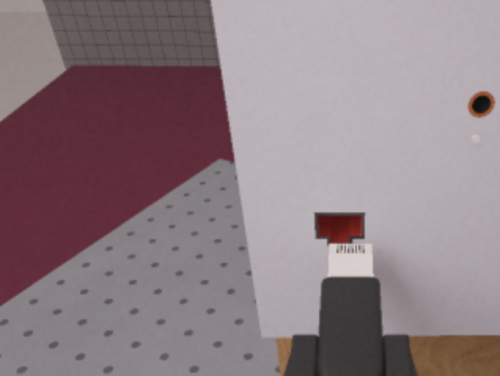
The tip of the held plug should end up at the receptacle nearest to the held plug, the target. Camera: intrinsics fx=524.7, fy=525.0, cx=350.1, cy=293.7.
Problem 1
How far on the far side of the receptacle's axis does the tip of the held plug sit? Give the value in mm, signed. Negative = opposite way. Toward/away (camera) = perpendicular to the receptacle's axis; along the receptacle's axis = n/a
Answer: 7.0
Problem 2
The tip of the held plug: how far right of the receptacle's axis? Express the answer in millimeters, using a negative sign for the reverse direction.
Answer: 2.8
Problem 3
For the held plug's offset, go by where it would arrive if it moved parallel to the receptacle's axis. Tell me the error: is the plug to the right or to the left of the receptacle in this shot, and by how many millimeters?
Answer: To the right, 2.8 millimeters
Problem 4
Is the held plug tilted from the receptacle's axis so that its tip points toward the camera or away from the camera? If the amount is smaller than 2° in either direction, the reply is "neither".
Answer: Toward
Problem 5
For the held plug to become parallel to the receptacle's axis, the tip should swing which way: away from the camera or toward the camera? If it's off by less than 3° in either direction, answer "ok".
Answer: Away
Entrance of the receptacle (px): [339, 225]
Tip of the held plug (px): [350, 252]
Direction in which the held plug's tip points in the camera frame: [0.00, -0.72, 0.69]
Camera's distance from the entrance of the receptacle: 14.5 cm
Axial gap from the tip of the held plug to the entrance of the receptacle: 2.8 mm
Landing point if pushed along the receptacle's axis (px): [350, 246]
